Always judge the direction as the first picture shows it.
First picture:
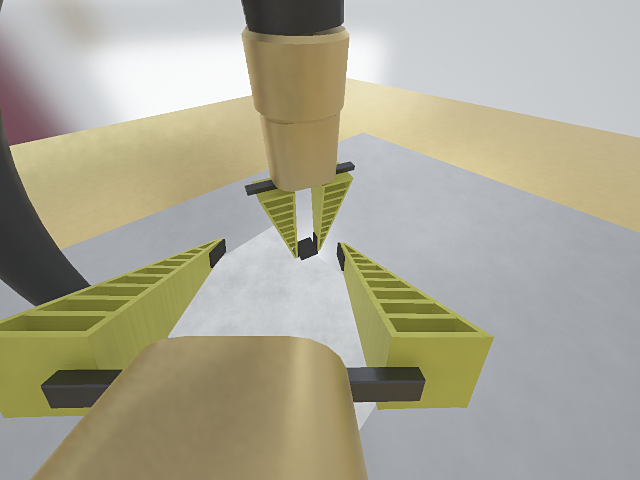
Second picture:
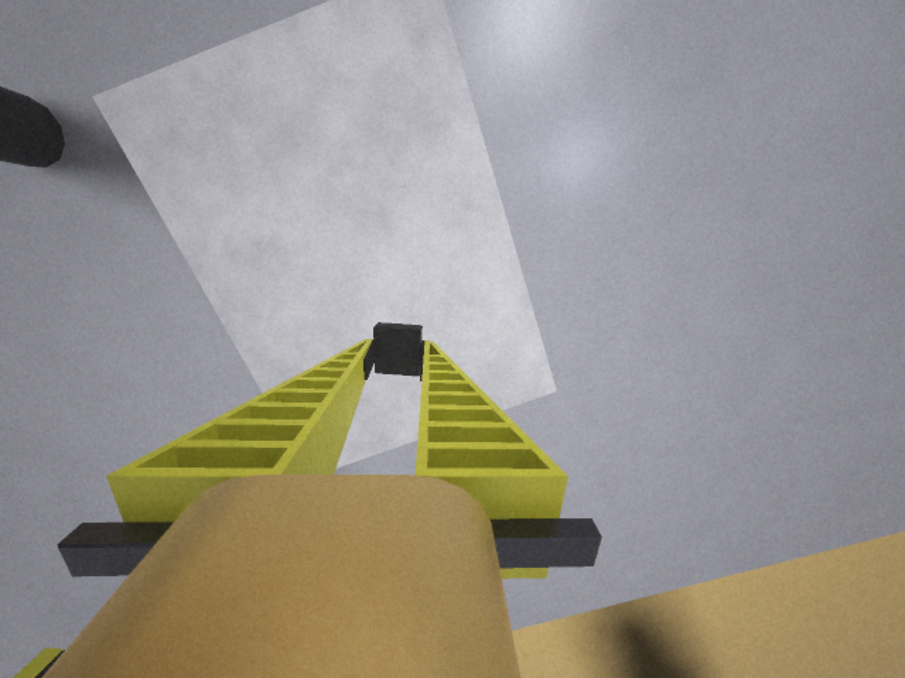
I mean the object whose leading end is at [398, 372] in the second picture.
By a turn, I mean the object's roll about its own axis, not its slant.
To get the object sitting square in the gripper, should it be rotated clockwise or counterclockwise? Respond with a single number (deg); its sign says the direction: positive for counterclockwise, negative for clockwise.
-6.4
